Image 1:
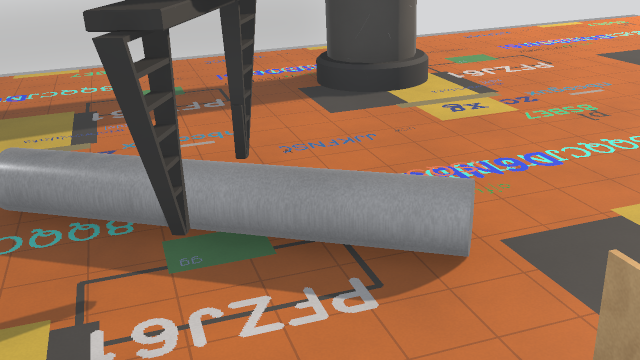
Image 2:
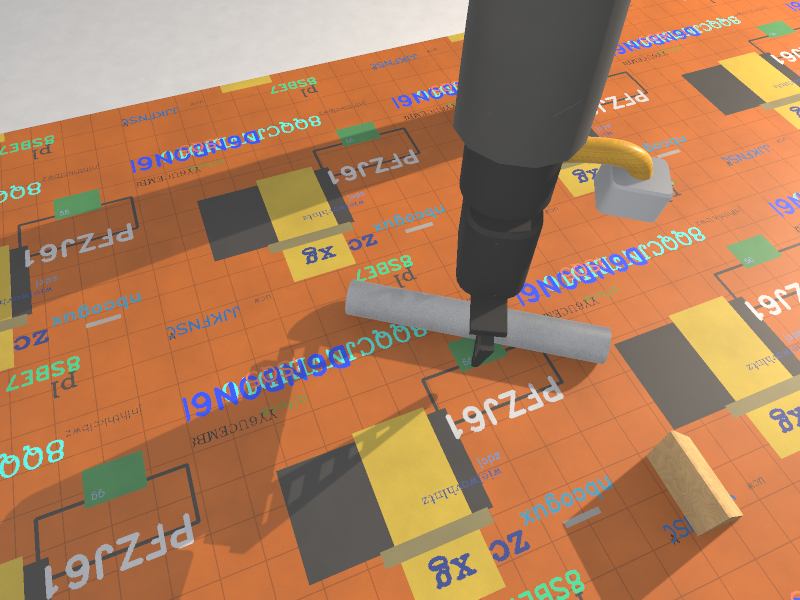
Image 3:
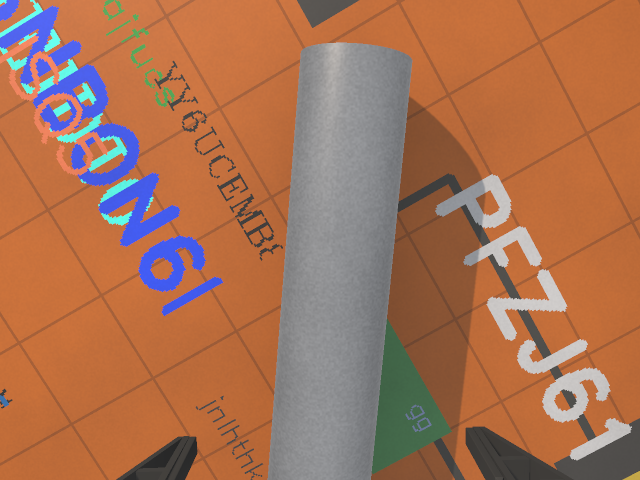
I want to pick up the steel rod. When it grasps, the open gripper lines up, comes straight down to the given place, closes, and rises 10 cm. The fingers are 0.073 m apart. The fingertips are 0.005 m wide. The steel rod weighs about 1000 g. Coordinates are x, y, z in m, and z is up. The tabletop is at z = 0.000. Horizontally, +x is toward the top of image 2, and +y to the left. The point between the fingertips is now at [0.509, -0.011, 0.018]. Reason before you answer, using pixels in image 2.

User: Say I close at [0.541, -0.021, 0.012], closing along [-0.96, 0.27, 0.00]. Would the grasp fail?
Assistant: Open fingertips: [475, 328] and [492, 259]
Their height above the table: 0.012 m
Way in: a finger hits the steel rod at [475, 318].
Answer: Yes
